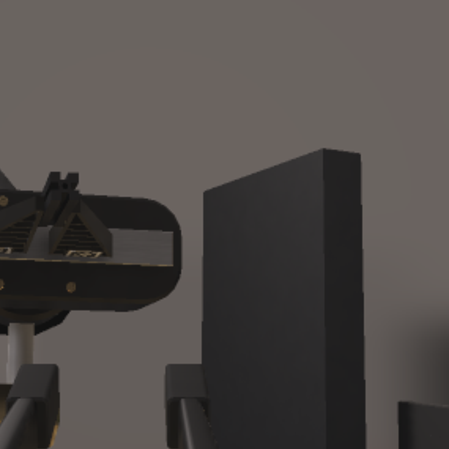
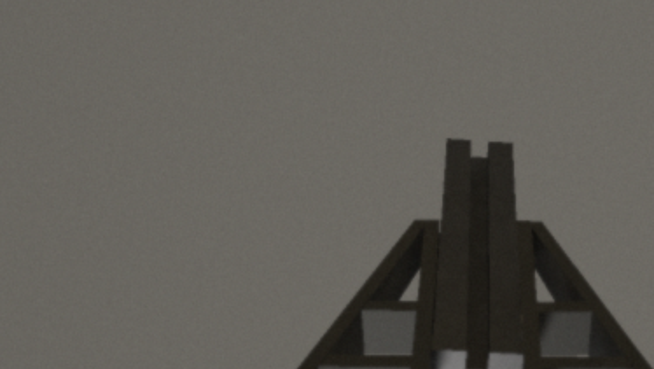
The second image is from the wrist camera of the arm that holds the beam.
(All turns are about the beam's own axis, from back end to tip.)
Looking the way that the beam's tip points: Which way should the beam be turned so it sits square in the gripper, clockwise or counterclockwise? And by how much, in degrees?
Counterclockwise, 4°
